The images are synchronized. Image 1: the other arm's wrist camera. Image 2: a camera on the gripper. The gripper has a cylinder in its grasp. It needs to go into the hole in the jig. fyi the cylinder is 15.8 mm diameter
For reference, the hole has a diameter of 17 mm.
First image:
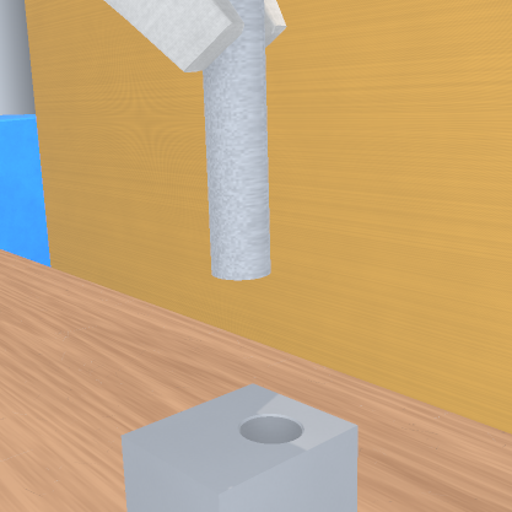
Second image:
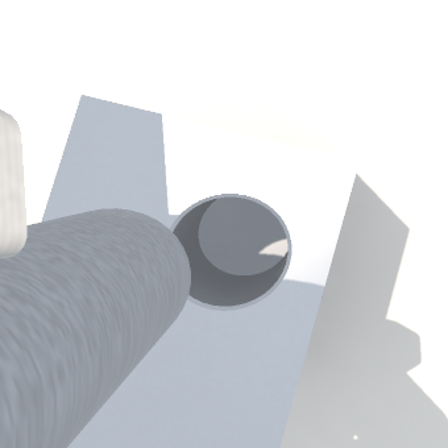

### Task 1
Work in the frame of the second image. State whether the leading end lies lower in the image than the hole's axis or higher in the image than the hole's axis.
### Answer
higher

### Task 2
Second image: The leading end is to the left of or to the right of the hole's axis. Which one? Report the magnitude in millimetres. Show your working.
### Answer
Leading end at [109, 281], hole at [228, 251]
Gap along the axis ≈ 43.3 mm
Pushed straight in, it lands at [166, 247]
Its miss has a component of 62.2 px left
Scale that way ≈ 7.28 px/mm
Offset = 62.2 / 7.28 = 8.5 mm
So: 8.5 mm left
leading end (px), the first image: [241, 272]
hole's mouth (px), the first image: [270, 428]
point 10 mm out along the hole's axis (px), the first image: [269, 394]
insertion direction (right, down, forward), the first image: [0.06, 0.97, 0.24]
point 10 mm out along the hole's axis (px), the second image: [223, 258]
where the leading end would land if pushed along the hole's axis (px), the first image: [246, 419]

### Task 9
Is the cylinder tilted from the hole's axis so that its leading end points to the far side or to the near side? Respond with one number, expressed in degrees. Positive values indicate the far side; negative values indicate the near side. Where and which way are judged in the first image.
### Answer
0
